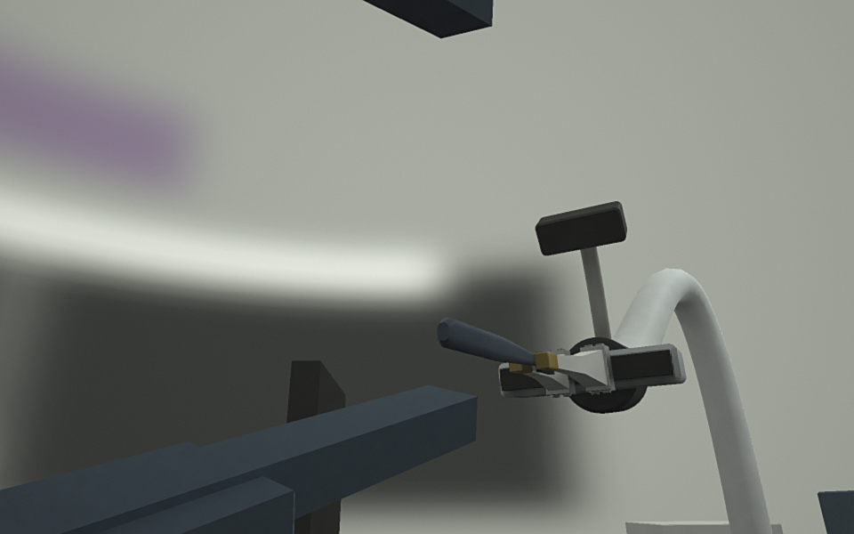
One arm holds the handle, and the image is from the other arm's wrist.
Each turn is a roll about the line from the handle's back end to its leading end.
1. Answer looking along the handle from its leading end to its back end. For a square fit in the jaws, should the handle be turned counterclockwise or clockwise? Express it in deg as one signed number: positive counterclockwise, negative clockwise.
4
